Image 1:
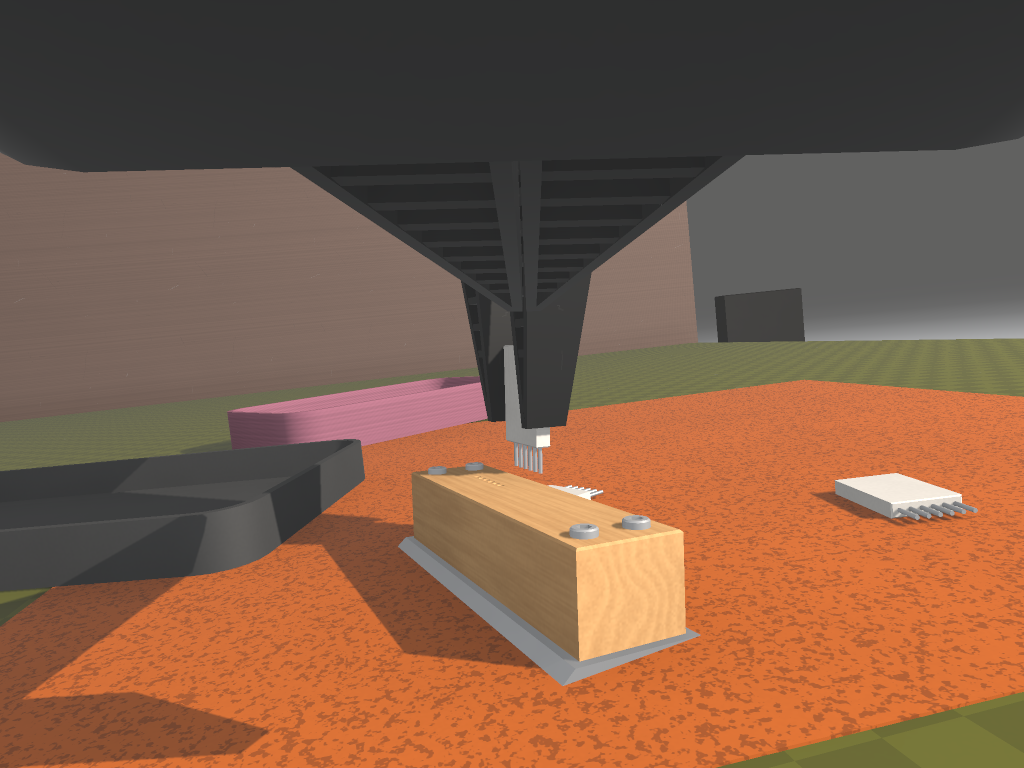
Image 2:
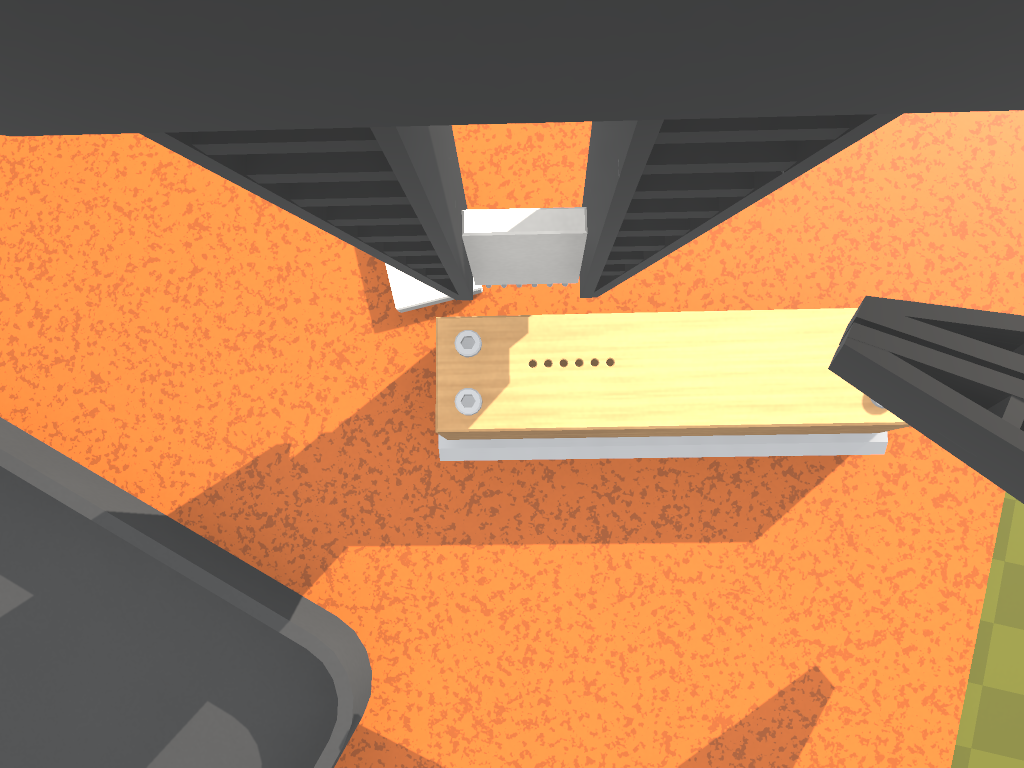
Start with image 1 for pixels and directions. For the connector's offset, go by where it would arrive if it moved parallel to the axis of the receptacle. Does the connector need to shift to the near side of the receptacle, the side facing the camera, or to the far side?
near
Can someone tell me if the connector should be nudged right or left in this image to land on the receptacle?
It should be nudged left.
